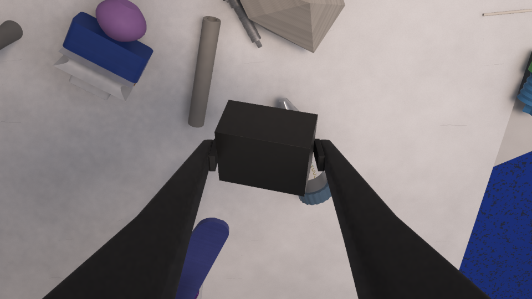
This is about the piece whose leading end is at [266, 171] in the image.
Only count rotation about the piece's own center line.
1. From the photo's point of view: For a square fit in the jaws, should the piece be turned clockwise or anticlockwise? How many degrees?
13° anticlockwise
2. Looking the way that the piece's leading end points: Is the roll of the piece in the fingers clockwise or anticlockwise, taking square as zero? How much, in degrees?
13° clockwise
